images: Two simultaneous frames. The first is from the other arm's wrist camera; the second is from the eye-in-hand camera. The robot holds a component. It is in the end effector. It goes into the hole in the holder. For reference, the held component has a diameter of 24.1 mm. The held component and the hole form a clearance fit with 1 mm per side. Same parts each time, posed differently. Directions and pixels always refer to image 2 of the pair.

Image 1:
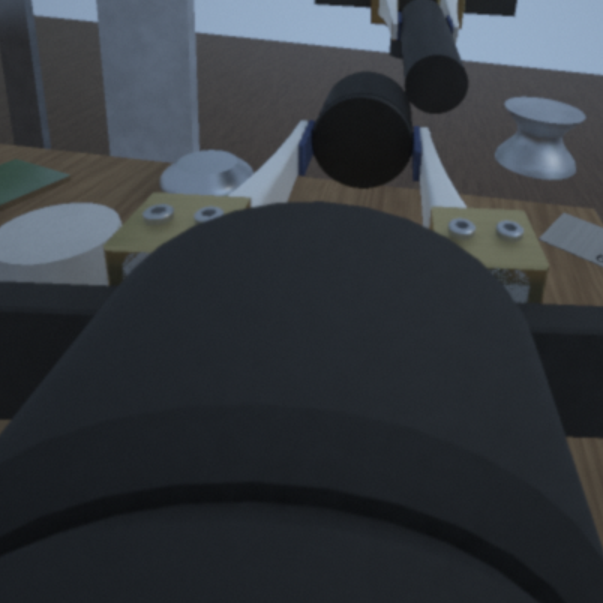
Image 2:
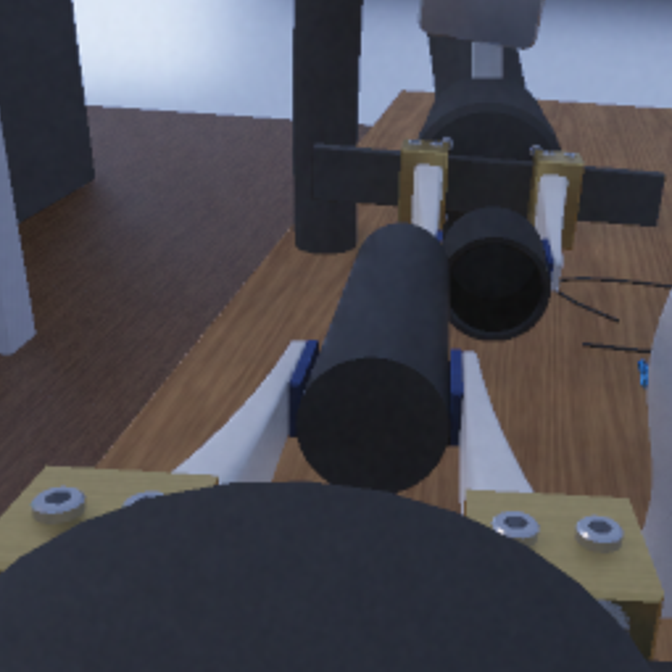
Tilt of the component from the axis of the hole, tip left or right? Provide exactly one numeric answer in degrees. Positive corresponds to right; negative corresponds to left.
-1

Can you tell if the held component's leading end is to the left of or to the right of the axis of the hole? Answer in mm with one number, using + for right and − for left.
-25

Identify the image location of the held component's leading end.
(402, 268)

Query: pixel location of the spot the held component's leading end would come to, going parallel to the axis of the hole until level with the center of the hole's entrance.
(405, 253)

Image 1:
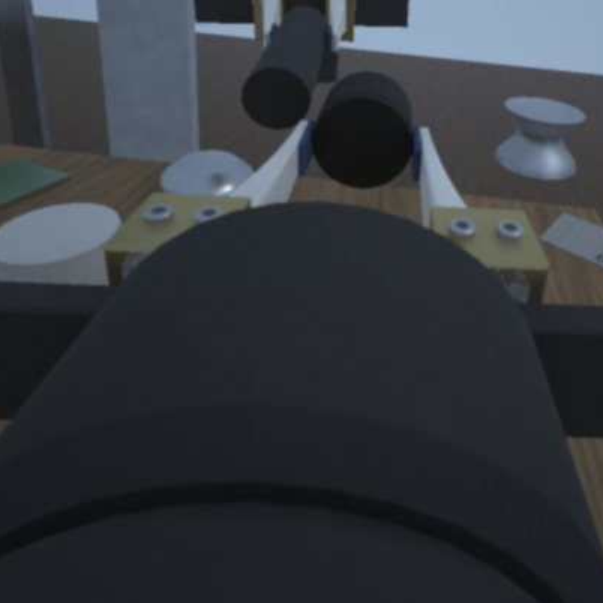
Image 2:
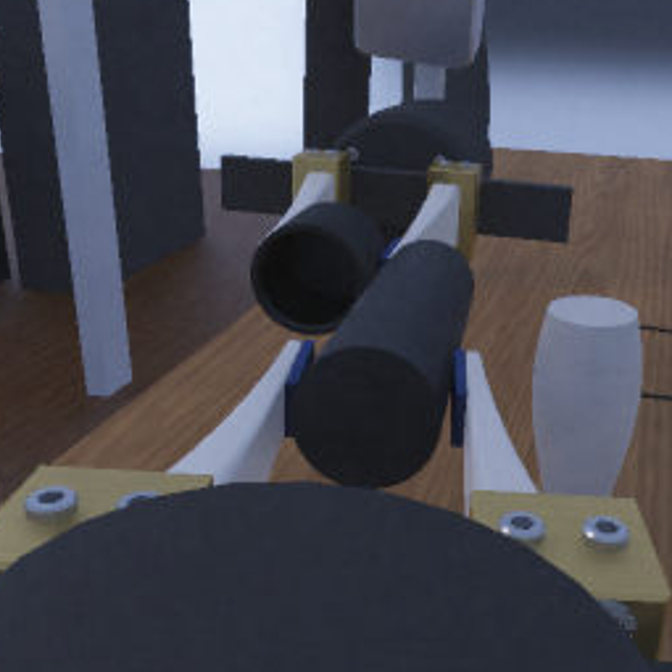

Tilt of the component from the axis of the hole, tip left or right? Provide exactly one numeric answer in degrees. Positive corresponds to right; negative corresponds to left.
-4

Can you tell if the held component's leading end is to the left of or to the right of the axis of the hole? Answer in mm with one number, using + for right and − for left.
33

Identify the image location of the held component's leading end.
(428, 285)

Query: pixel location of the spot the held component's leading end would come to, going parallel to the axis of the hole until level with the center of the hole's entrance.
(429, 283)

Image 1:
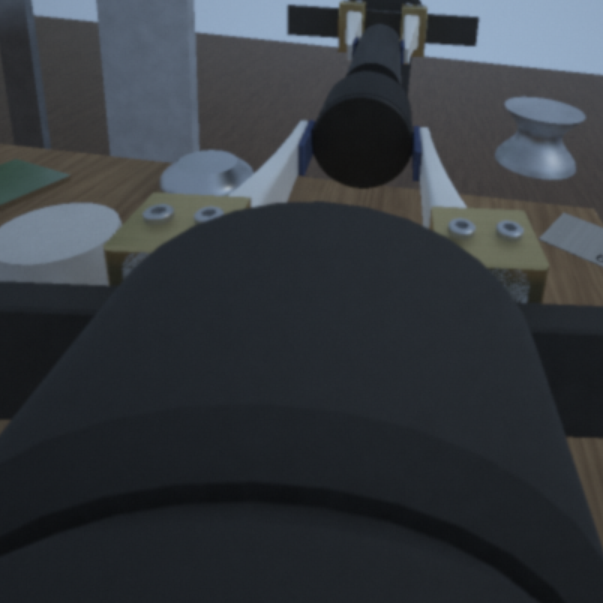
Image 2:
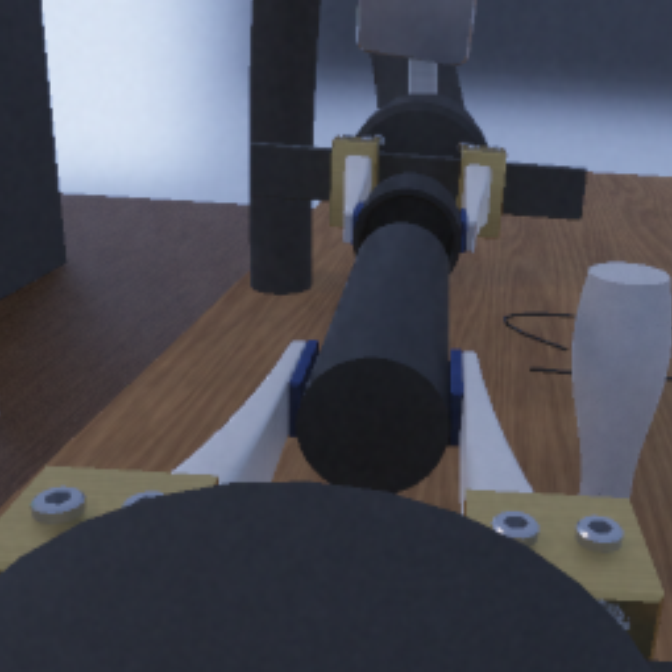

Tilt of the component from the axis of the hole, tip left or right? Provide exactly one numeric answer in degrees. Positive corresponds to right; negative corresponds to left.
0

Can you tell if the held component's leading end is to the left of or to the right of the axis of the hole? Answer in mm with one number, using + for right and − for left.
0

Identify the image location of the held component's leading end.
(402, 268)

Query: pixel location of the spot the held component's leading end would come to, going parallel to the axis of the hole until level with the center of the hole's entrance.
(407, 242)

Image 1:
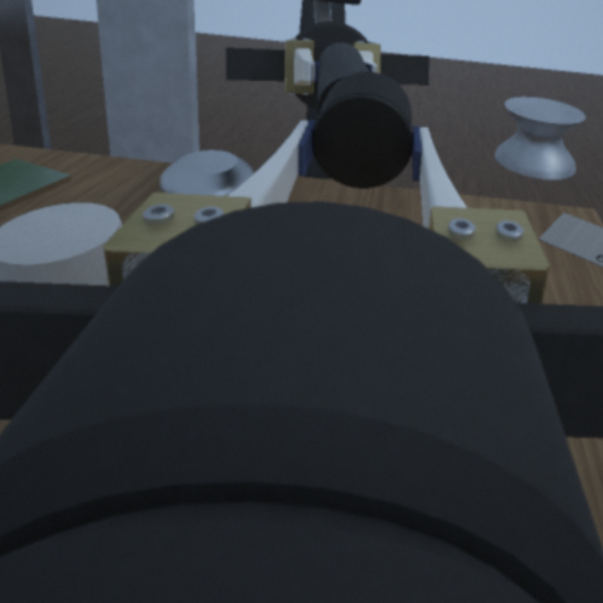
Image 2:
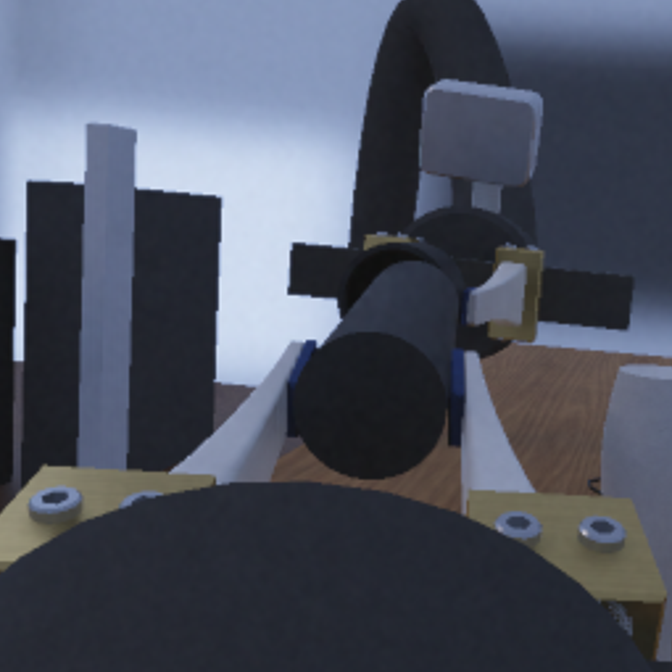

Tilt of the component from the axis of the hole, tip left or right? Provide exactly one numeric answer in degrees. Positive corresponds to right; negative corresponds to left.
-8

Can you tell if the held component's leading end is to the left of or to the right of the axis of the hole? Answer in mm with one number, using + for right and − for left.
6

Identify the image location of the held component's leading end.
(412, 306)

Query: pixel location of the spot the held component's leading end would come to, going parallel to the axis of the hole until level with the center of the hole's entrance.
(417, 304)

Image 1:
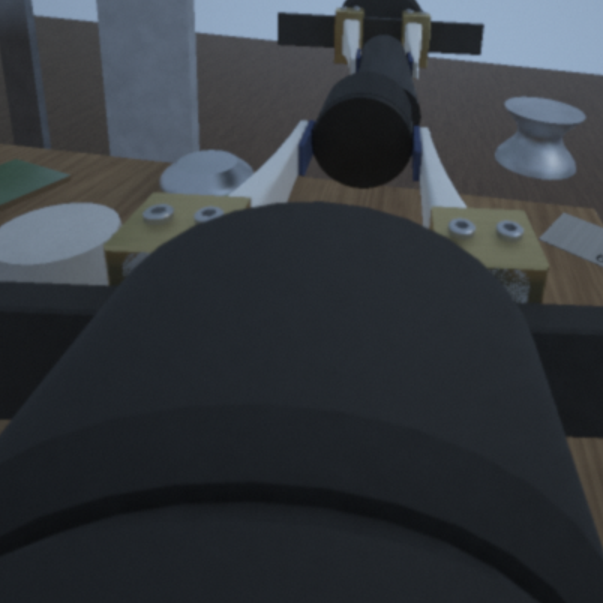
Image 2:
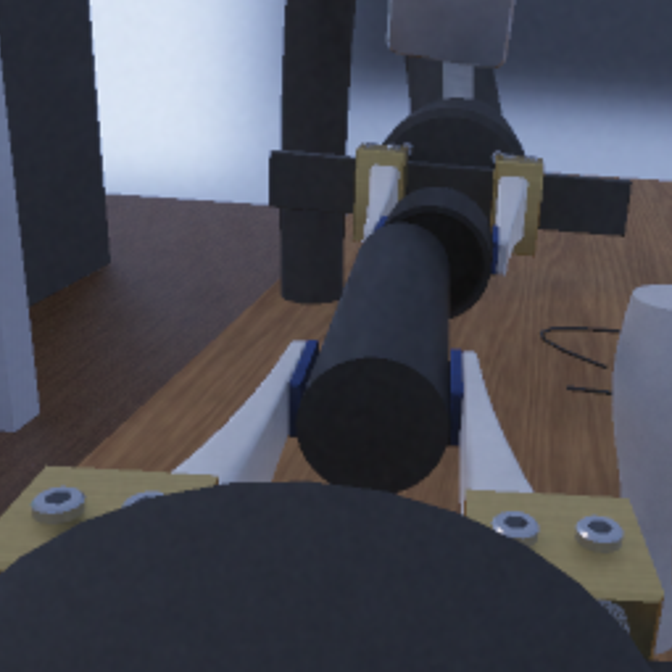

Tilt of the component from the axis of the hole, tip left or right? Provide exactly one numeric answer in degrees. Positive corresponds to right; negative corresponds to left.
-3

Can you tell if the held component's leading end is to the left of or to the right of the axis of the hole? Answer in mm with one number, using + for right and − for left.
-7

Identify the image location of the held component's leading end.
(402, 268)

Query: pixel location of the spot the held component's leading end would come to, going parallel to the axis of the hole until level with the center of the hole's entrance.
(402, 267)

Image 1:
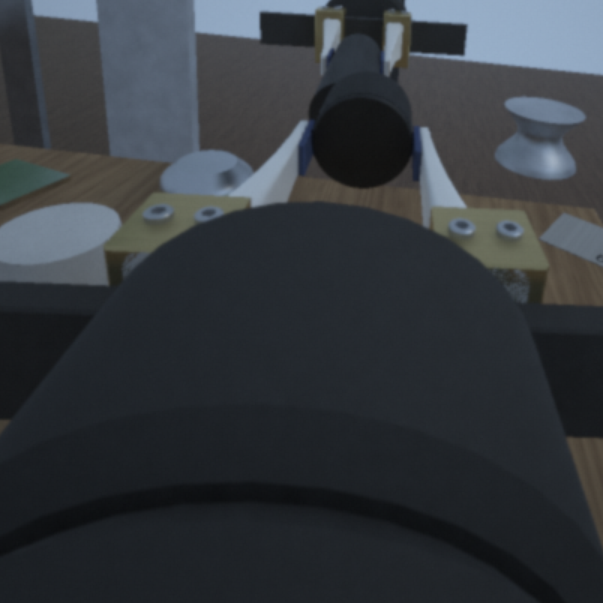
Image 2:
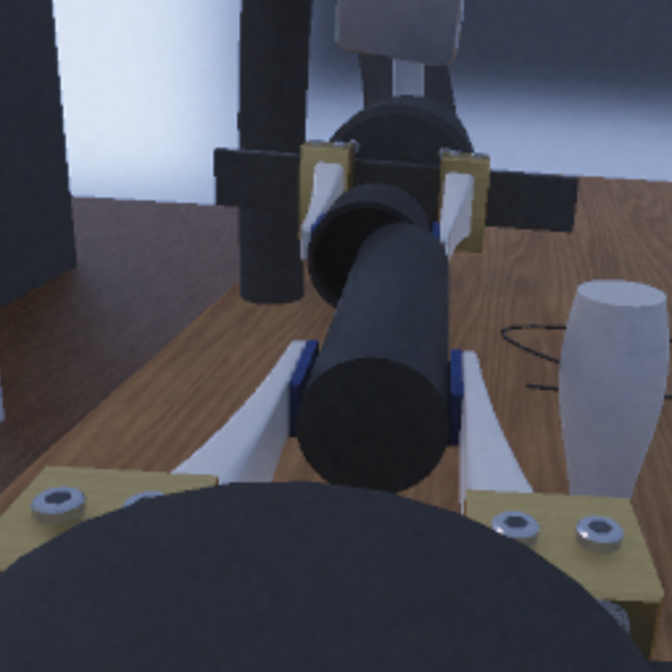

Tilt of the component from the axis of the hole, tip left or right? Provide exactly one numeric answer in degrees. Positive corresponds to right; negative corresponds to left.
-1

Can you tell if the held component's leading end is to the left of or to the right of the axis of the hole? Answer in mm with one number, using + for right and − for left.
9

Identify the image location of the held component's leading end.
(402, 268)

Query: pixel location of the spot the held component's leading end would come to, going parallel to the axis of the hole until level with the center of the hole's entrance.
(402, 268)
